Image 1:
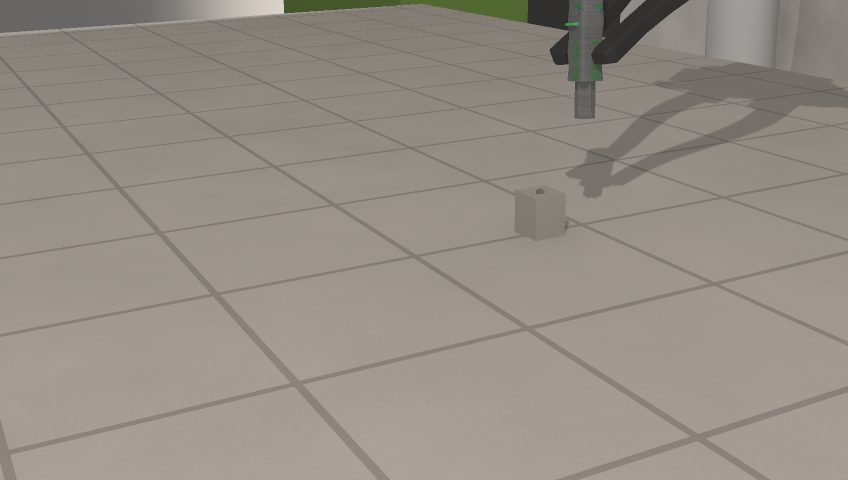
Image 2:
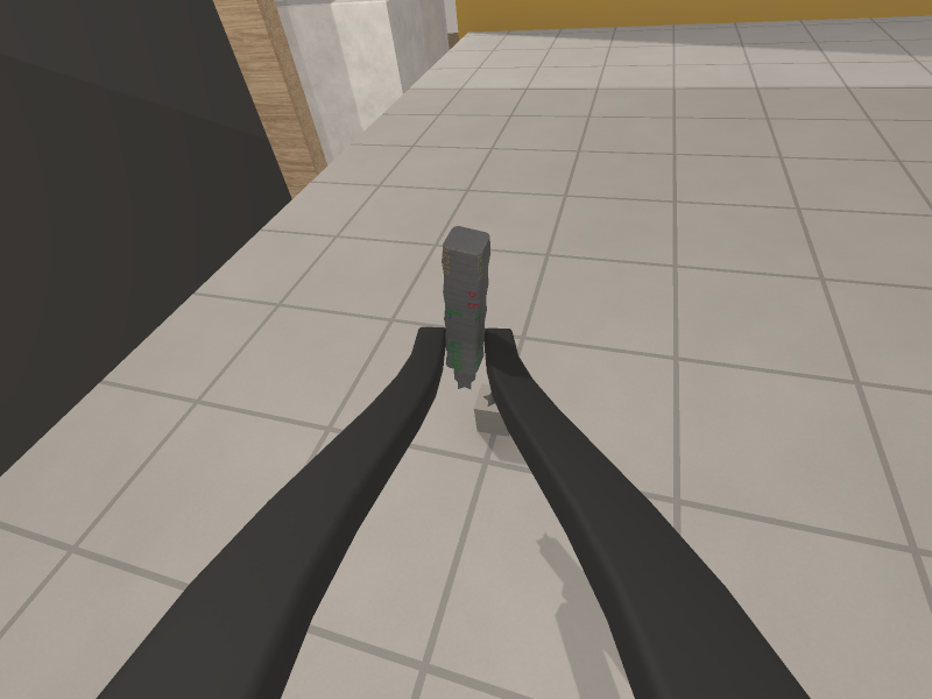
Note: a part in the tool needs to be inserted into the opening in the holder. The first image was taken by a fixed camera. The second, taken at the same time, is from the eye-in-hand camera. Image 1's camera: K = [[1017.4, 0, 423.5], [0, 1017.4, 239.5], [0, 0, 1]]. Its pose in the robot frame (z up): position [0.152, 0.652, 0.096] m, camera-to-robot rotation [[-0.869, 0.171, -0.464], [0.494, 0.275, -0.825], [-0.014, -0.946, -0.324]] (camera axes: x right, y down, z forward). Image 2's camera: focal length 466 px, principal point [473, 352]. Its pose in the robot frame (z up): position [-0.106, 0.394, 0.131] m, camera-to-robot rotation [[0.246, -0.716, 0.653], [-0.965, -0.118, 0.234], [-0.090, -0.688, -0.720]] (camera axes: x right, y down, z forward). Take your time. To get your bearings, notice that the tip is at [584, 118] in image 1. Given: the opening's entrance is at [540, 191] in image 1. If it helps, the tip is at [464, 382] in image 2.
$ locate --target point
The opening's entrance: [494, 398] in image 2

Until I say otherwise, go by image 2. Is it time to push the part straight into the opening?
No. Tilt the part's top 6° left and 7° away from the camera, pivoting on its tip. Roll it 5° counterclockwise, as seen from its top. Shift the part 8 mm right and 10 mm away from the camera. Then slide it straight in.
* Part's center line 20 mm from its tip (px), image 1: [585, 47]
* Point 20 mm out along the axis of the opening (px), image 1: [542, 124]
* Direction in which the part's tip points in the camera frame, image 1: [0.02, 0.98, 0.17]
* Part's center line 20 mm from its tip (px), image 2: [465, 335]
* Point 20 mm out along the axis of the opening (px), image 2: [489, 355]
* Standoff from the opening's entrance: 21 mm
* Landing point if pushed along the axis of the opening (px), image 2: [471, 426]
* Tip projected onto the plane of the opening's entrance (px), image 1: [581, 189]
